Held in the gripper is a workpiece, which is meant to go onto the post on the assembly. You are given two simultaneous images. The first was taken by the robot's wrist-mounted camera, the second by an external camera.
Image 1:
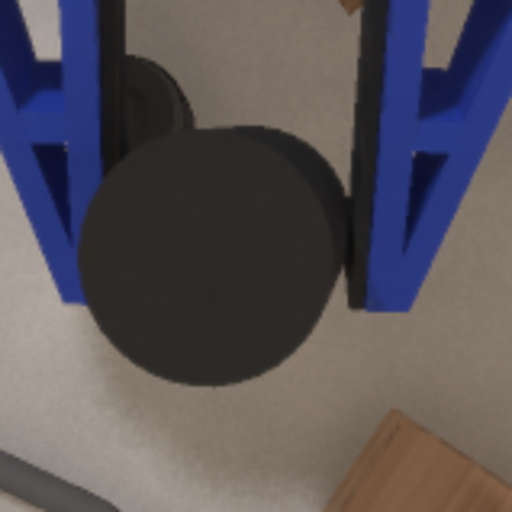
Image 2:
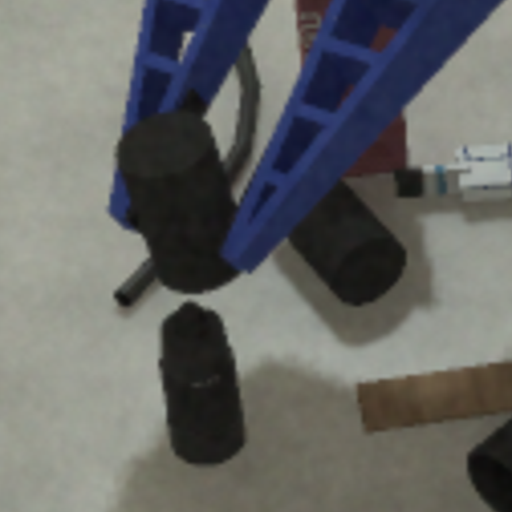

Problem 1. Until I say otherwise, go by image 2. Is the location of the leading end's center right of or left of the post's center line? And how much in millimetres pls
right, 4.2 mm
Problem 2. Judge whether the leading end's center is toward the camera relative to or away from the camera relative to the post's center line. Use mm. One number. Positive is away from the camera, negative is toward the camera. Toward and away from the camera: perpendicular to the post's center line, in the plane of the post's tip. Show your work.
Leading end at (203, 261), post at (189, 308)
Gap along the axis ≈ 30.4 mm
Pushed straight on, it lands at (219, 371)
Its miss has a component of 66.7 px toward the camera
Scale that way ≈ 3.37 px/mm
Offset = 66.7 / 3.37 = 19.8 mm
Final answer: -19.8
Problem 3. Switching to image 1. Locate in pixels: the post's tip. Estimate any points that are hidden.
(114, 109)
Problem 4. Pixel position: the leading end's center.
(251, 226)
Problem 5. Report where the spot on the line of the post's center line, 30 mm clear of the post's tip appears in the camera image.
(86, 85)
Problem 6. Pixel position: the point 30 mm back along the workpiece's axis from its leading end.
(205, 258)
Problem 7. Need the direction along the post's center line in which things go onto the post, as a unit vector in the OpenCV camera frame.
[0.01, -0.06, 1.00]
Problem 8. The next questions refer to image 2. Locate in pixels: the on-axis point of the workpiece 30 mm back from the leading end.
(164, 147)
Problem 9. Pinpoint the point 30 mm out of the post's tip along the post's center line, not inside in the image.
(172, 200)
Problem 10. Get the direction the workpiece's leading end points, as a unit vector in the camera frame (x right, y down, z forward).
[0.21, 0.71, 0.67]
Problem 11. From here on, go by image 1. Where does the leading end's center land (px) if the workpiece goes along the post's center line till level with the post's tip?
(248, 225)
